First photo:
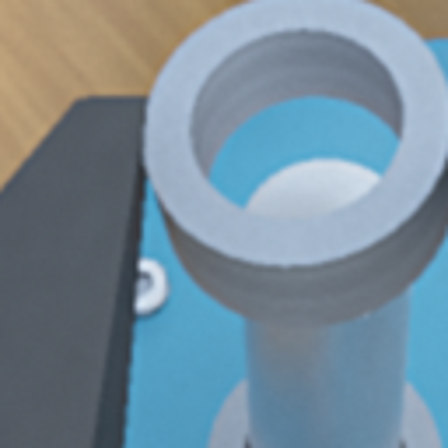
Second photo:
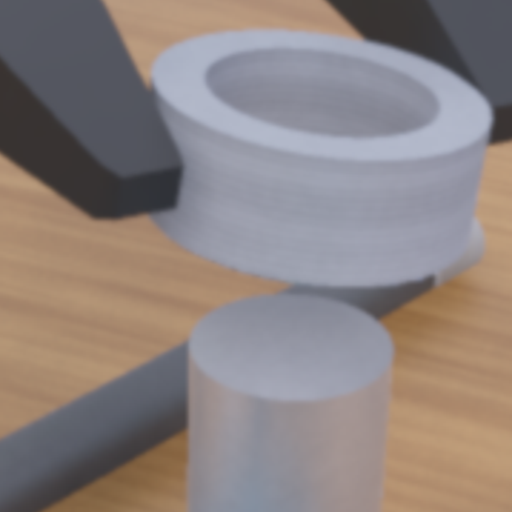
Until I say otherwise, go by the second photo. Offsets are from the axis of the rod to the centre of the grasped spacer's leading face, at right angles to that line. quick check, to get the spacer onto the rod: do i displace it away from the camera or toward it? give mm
toward the camera, 2 mm
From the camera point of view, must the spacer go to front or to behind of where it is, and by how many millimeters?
To front, 2 mm
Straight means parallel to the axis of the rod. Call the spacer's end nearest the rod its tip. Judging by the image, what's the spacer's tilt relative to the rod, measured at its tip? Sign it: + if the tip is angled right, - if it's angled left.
-5°
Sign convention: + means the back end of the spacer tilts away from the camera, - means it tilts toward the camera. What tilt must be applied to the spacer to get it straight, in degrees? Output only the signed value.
-4
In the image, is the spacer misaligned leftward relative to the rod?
No
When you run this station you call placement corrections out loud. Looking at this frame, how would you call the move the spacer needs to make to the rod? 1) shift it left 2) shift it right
1
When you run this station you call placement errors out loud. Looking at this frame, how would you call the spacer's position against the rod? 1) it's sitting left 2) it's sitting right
2
